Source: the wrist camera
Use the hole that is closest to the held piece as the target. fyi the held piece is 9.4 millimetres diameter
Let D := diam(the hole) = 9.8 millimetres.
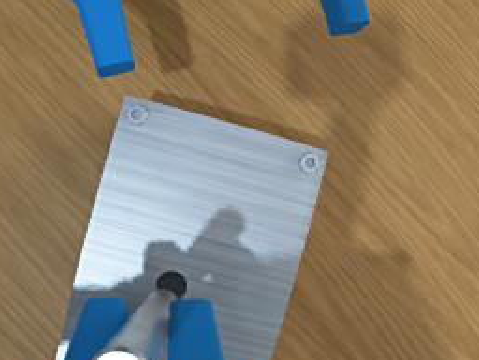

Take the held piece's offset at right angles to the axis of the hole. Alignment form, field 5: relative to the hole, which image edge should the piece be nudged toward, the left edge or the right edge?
Right edge
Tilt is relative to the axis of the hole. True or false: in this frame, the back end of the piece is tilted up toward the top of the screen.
True
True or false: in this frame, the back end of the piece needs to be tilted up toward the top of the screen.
False
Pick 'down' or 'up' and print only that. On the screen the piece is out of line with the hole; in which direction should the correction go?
up
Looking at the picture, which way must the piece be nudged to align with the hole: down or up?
Up
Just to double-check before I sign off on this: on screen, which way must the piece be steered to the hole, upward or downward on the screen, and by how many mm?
Upward, 5 mm
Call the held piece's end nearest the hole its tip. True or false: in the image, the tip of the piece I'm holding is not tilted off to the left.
True
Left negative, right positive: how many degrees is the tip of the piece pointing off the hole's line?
2°
